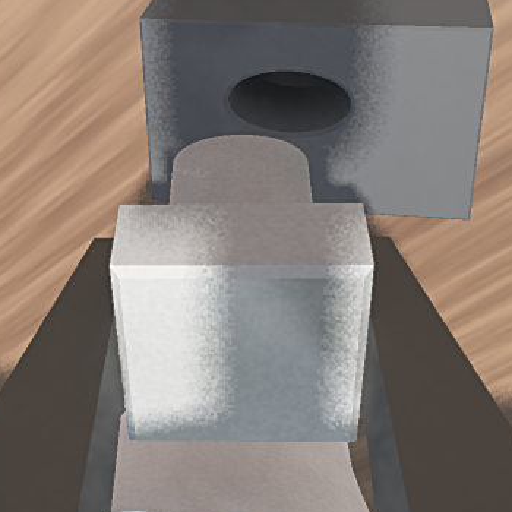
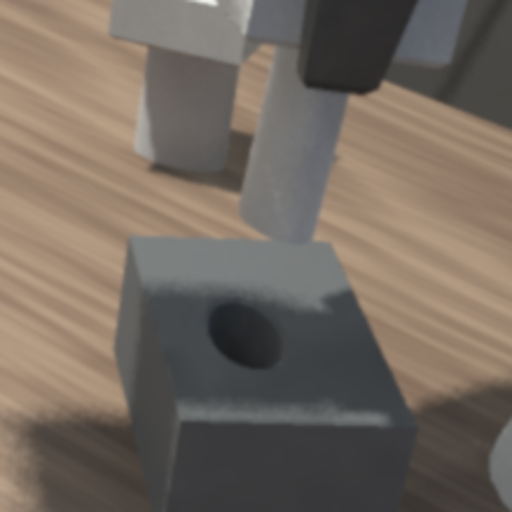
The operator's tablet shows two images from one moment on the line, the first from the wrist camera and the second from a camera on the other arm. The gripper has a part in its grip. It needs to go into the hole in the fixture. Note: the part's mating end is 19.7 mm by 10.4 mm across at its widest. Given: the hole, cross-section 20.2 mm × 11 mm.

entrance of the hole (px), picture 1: [288, 103]
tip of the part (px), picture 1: [240, 164]
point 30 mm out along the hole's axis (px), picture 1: [266, 194]
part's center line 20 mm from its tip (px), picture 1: [240, 251]
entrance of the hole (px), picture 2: [245, 331]
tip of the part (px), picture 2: [275, 220]
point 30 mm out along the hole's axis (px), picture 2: [277, 152]
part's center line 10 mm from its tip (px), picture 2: [291, 154]
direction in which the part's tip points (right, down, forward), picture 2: [-0.14, 0.91, 0.40]
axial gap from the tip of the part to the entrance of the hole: 21.5 mm
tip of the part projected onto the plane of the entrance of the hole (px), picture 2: [252, 348]
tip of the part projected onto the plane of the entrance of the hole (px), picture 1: [259, 103]
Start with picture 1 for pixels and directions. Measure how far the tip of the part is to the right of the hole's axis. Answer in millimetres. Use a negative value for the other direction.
-4.6
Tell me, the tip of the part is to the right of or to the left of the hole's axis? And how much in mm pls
left, 4.6 mm
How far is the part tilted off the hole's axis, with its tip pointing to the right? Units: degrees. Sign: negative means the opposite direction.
-10
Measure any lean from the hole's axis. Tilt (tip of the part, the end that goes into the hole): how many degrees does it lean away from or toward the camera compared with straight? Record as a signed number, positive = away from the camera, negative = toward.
-4°
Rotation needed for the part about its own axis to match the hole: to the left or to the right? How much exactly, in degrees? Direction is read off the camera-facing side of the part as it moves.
left, 1°
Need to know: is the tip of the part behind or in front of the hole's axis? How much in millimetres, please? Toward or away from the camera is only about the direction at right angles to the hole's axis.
behind, 1.3 mm
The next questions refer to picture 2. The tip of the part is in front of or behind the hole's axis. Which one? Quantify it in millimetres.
in front, 4.6 mm
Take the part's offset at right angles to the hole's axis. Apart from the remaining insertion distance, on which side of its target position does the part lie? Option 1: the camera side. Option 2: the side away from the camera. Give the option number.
1
